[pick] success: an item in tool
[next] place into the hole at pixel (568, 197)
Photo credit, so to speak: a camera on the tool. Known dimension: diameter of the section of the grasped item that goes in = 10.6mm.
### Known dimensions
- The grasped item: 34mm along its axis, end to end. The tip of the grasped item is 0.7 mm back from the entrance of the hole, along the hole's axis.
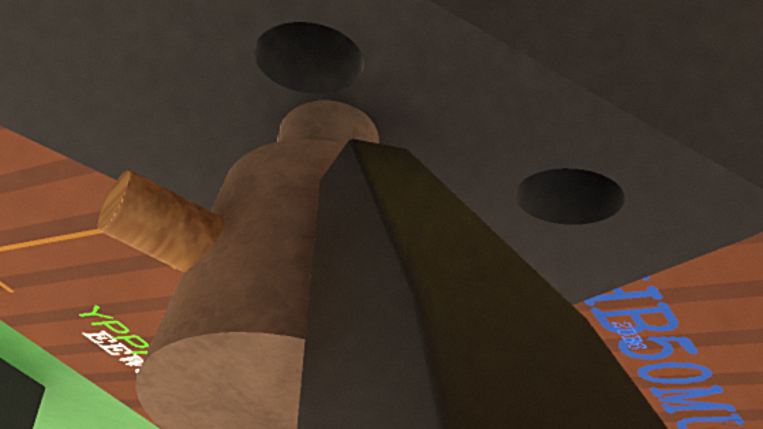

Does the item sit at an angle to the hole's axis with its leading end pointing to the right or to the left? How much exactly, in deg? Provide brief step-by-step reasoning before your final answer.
Leading end at x=329, y=133
30 mm back along its center line: x=287, y=373
If it were straight, that would be at x=275, y=389
The difference has a component of 13.3 px to the right
At about 10.74 px/mm, that's 13.3 / 10.74 = 1.2 mm
Its tail end leans asin(1.2 / 30) = 2° that way, so its leading end points to the left
So: Left, 2°

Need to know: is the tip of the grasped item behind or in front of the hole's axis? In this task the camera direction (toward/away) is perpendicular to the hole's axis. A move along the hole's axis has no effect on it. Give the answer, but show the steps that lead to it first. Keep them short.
Leading end at x=329, y=133, hole at x=568, y=197
Gap along the axis ≈ 0.7 mm
Pushed straight in, it lands at x=330, y=128
Its miss has a component of 42.4 px toward the viewer
Scale that way ≈ 5.34 px/mm
Offset = 42.4 / 5.34 = 7.9 mm
So: In front

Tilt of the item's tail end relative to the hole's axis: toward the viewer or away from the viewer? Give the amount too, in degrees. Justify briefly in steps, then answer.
If it were straight, the item would be seen about 55° from end-on
It's seen about 48° from end-on
Its tail end leans 55 - 48 = 7° toward the viewer, so its leading end points away from the viewer
So: Toward, 7°
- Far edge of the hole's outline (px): x=560, y=224
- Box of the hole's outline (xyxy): [515, 168, 624, 224]
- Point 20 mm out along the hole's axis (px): x=553, y=365
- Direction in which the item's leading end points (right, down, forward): [0.23, -0.80, 0.55]
